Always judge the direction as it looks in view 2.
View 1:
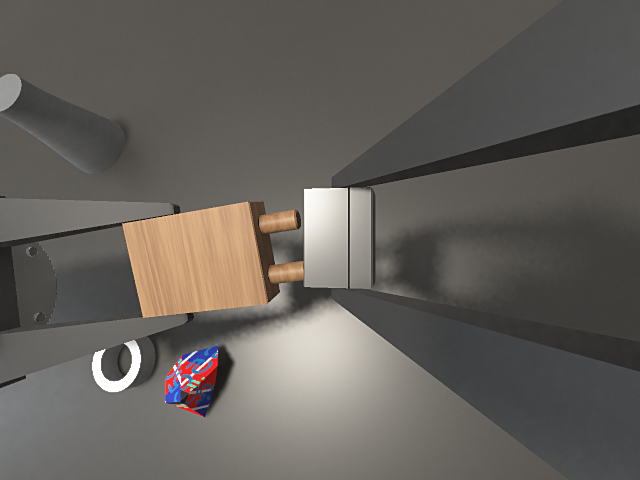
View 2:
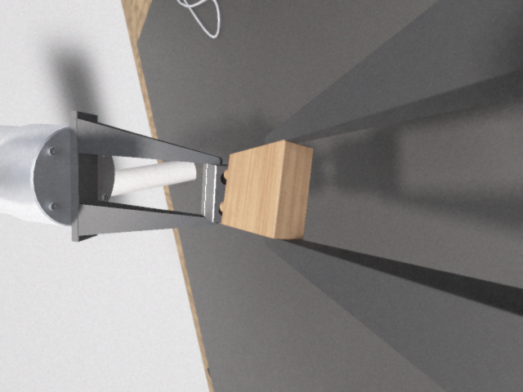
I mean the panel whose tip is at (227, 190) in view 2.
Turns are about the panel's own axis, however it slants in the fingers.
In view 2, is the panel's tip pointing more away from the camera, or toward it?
away

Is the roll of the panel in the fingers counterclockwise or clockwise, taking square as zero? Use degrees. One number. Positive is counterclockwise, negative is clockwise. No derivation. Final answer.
-7
